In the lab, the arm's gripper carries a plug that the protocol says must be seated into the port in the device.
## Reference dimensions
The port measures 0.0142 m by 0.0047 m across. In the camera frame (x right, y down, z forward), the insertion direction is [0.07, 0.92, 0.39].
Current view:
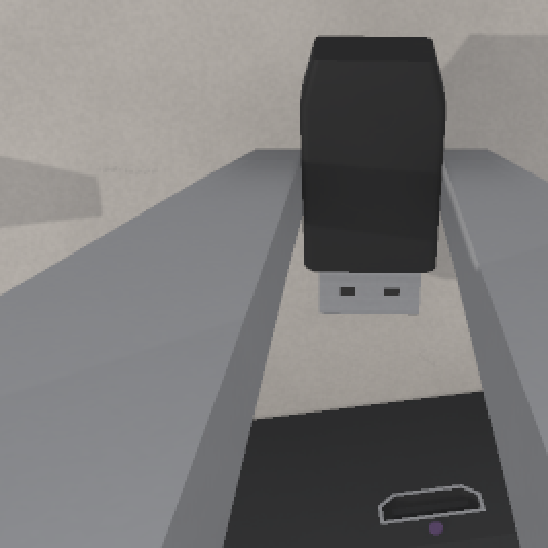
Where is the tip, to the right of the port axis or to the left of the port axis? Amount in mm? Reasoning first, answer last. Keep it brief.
Tip at [369, 304], port at [430, 503]
Gap along the axis ≈ 28.3 mm
Pushed straight in, it lands at [382, 461]
Its miss has a component of 44.1 px to the left
Scale that way ≈ 6.62 px/mm
Offset = 44.1 / 6.62 = 6.7 mm
Final answer: Left, 6.7 mm
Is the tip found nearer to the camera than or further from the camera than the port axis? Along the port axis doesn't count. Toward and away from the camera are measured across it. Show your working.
Tip at [369, 304], port at [430, 503]
Gap along the axis ≈ 28.3 mm
Pushed straight in, it lands at [382, 461]
Its miss has a component of 44.8 px further from the camera
Scale that way ≈ 4.61 px/mm
Offset = 44.8 / 4.61 = 9.7 mm
Final answer: Further
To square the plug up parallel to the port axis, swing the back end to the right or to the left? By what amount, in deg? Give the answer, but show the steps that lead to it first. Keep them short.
Tip at [369, 304]
30 mm back along its center line: [372, 120]
If it were straight, that would be at [351, 105]
The difference has a component of 20.1 px to the right
At about 7.81 px/mm, that's 20.1 / 7.81 = 2.6 mm
Its back end leans asin(2.6 / 30) = 5° that way, so its tip points to the left
Final answer: Left, 5°
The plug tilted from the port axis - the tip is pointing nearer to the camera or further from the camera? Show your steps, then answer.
If it were straight, the plug would be seen about 59° from end-on
It's seen about 50° from end-on
Its back end leans 59 - 50 = 9° nearer to the camera, so its tip points further from the camera
Final answer: Further
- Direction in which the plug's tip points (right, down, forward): [-0.02, 0.84, 0.54]
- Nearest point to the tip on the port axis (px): [420, 338]
